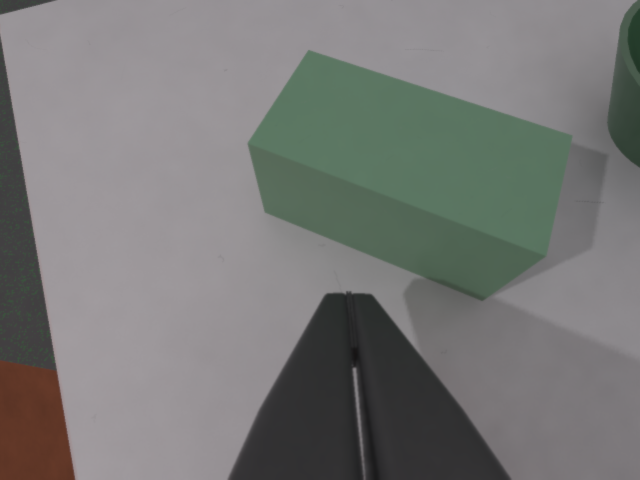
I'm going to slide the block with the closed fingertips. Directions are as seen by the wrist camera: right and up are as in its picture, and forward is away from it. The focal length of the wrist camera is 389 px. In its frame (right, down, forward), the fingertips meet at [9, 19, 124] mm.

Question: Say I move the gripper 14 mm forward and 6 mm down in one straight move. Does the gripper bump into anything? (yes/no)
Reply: no

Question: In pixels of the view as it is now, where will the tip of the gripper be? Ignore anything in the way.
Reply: [345, 312]

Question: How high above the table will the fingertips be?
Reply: 25 mm

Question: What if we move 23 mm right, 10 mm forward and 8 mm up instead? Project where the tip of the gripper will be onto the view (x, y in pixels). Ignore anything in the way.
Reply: [412, 272]

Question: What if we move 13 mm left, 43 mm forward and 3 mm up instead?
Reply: [309, 277]

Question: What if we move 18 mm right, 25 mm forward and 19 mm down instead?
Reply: [389, 339]

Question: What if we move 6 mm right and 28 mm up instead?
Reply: [368, 213]
